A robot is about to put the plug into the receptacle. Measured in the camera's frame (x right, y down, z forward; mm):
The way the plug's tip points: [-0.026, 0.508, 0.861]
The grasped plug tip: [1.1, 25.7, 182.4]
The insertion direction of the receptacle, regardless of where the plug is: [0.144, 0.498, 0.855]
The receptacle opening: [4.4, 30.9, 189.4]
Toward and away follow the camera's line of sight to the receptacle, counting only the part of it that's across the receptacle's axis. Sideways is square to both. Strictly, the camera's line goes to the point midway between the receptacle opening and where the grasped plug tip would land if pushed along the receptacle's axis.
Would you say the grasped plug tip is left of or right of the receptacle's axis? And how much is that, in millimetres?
1.5 mm left
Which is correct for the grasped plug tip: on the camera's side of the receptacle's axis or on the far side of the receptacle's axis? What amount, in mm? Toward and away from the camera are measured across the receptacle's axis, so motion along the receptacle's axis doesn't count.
1.5 mm to the far side
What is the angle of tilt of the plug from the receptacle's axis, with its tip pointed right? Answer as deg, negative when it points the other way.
-9.4
